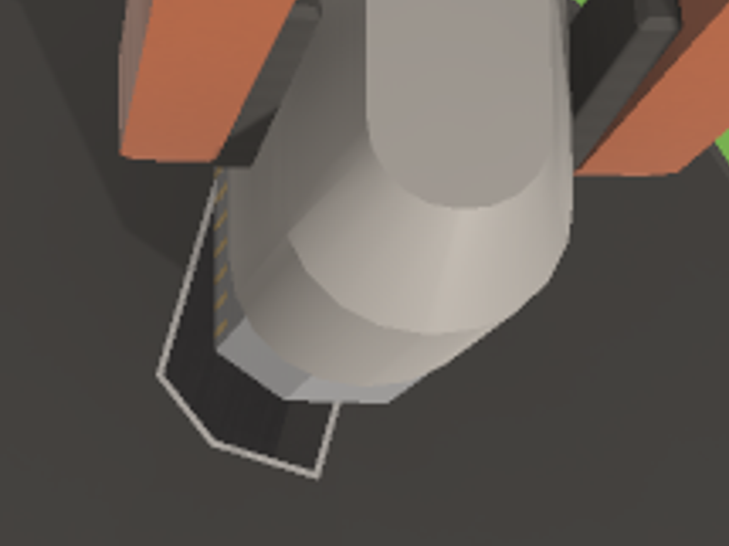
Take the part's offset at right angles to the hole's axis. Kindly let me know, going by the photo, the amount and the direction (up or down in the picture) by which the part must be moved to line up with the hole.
Down, 2.1 mm
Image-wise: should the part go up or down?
Down
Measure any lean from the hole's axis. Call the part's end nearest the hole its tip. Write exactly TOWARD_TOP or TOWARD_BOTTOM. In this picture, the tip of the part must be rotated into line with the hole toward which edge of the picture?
TOWARD_TOP
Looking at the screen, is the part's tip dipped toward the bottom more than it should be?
Yes
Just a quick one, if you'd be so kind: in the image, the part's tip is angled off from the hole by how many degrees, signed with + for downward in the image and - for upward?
+3°
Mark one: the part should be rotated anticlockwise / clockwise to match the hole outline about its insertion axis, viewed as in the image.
clockwise
